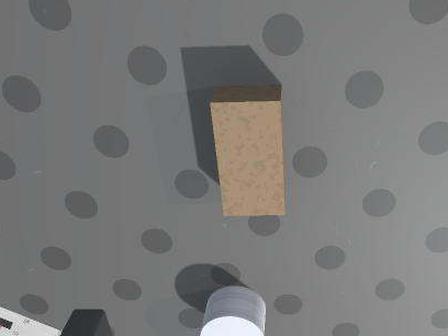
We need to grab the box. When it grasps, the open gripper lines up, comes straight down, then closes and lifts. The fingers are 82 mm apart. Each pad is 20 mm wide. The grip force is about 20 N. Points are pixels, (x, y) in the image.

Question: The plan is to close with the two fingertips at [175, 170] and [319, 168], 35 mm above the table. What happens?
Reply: The fingers miss it, and close on air.
